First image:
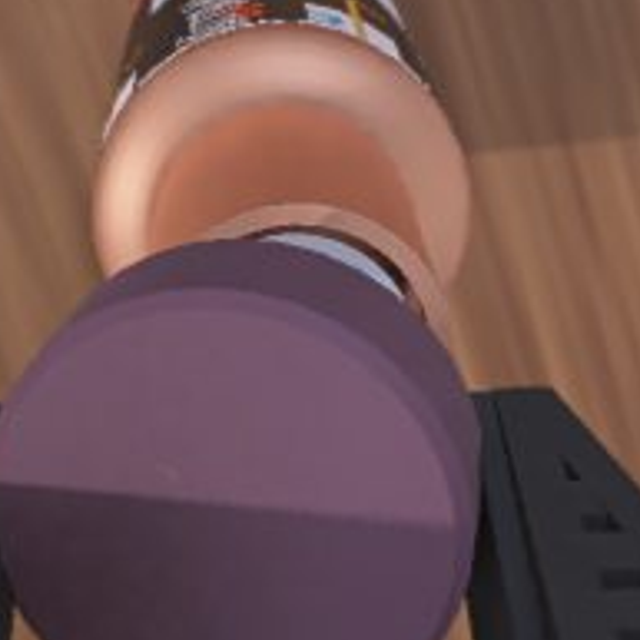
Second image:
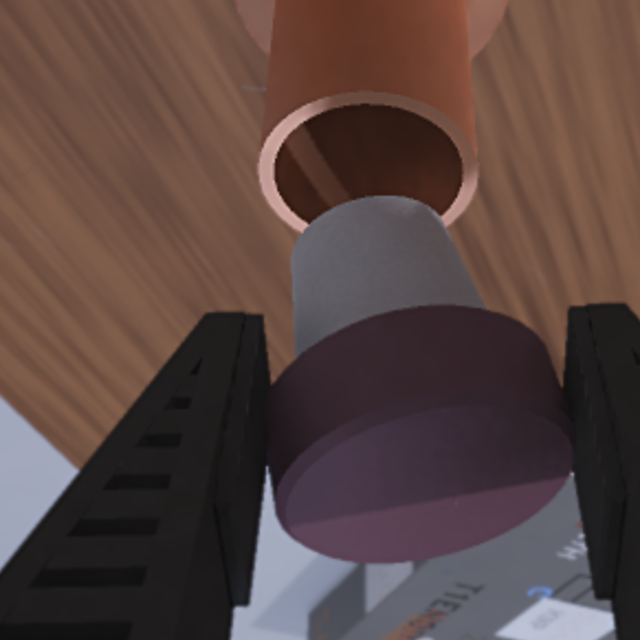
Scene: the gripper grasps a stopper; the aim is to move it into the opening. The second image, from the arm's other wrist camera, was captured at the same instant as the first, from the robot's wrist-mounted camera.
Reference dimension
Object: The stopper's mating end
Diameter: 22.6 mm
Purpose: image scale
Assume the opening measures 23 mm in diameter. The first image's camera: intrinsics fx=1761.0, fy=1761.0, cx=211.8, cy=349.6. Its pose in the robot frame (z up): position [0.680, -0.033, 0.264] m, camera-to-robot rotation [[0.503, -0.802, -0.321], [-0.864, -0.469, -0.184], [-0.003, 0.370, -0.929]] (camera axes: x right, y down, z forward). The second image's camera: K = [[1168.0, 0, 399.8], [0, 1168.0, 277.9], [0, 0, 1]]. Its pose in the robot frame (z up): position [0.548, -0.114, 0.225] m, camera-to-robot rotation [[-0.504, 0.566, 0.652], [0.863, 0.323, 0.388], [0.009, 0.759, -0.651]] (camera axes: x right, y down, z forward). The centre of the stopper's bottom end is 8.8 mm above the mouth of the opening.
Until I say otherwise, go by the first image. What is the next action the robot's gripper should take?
Swing the stopper's back end 11 degrees to the right, pivoting on its leading end. Shift the stopper 4.0 mm away from the viewer. Then push it straight in.
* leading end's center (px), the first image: (299, 346)
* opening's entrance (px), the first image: (296, 352)
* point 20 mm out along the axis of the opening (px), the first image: (307, 451)
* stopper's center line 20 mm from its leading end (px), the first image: (254, 448)
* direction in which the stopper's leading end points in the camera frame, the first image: [0.20, -0.36, 0.91]
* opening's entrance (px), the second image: (368, 176)
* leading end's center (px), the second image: (370, 252)
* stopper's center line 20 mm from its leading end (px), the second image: (405, 388)
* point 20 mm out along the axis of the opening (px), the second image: (367, 303)
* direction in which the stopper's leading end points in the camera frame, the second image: [-0.20, -0.75, 0.63]
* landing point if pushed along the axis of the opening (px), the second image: (371, 199)
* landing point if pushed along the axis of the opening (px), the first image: (294, 308)
